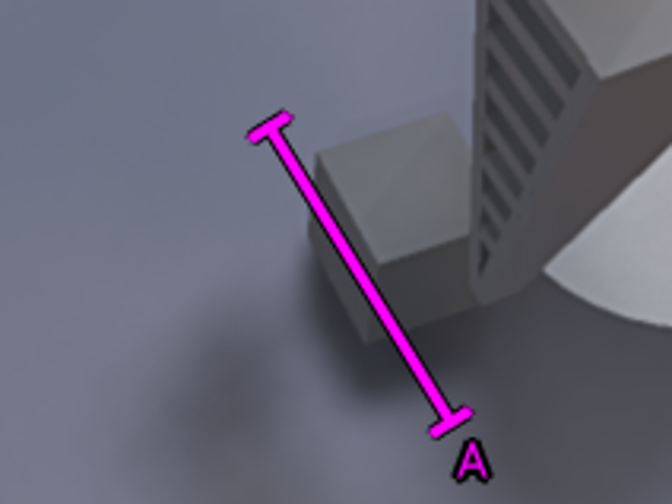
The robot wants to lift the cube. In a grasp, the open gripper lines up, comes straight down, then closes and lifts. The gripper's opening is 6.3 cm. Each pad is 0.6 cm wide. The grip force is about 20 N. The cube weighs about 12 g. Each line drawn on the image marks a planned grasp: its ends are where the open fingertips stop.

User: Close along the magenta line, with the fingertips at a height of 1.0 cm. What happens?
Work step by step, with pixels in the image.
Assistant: Open fingertips: (269, 127) and (450, 422)
Way in: clear.
The fingers overlap it by 1.4 cm from their tips.
Width at the pads: 2.3 cm
Once gripped, the pads press on it head-on.
Weight: about 12 g
Center of mass: (406, 227), 1.1 cm horizontally from the middle of where it's gripped
The pads can hold that.
Answer: It's held firmly, and lifts cleanly.
